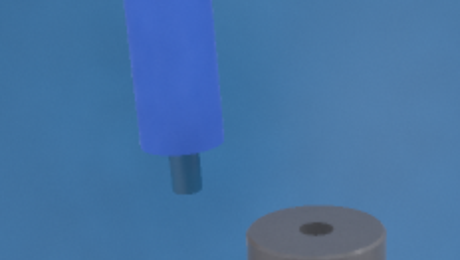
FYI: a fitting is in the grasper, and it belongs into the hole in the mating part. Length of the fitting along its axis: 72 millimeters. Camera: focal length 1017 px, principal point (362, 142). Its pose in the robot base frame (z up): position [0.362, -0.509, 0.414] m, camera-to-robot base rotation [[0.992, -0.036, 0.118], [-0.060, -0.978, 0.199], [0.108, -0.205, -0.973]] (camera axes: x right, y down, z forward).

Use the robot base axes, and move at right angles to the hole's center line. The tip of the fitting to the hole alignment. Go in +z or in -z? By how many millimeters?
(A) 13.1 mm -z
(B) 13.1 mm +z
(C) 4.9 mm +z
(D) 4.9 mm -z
B
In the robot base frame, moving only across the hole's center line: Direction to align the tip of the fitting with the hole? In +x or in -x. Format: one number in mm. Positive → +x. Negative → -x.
17.4
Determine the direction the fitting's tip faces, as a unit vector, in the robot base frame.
[0.05, -0.87, -0.49]
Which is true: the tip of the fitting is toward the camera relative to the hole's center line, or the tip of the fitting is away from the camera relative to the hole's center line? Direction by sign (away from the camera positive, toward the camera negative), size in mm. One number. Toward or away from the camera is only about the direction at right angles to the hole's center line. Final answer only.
14.9
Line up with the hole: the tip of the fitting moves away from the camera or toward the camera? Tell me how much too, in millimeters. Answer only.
toward, 14.9 mm
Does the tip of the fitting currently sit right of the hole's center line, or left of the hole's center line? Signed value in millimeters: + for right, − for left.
-17.5
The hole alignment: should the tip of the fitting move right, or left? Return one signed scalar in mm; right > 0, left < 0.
17.5
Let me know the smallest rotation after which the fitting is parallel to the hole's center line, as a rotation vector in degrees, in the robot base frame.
[0, 1, -2]
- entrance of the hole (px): (316, 228)
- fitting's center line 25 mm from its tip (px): (169, 18)
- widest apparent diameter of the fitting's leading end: 30 px
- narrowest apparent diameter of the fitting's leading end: 10 px
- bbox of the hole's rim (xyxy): [298, 222, 333, 235]
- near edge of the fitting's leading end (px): (186, 194)
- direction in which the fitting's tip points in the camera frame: [0.04, 0.95, 0.31]
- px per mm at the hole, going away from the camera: 2.9
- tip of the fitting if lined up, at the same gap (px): (316, 222)
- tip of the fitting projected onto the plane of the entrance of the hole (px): (188, 195)
